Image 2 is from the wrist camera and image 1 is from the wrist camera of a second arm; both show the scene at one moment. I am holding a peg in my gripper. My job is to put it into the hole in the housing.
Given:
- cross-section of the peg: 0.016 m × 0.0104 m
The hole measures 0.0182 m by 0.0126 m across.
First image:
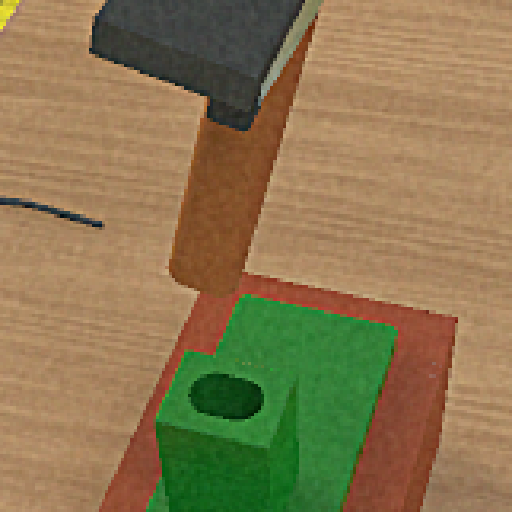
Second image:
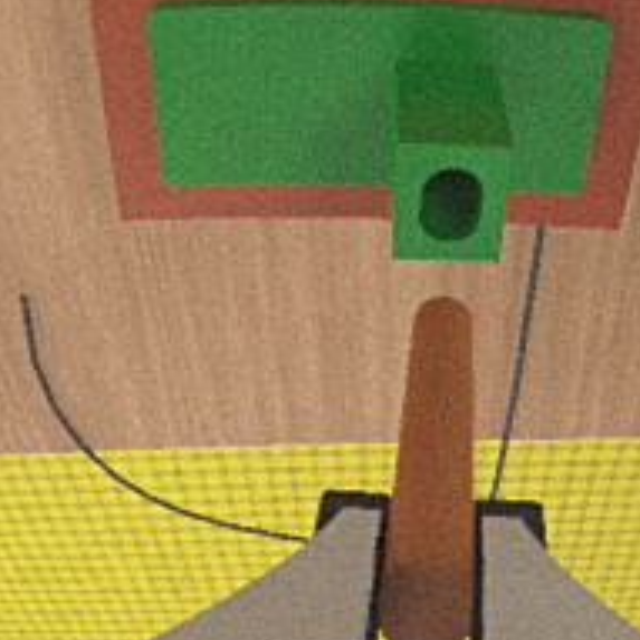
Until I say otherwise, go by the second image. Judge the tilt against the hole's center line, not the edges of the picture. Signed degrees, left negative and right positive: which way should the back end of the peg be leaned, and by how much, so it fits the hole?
+3.4°
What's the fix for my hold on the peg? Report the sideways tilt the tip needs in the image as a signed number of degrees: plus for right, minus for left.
-3.4°
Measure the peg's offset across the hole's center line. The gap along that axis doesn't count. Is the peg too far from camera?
Yes
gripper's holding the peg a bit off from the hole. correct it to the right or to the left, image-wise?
to the right
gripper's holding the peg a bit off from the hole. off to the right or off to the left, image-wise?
to the left
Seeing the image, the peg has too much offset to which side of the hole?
The left
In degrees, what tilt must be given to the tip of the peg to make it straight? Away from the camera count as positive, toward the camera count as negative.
-13.9°
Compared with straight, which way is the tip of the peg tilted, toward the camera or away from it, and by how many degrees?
Away from the camera, 13.9°
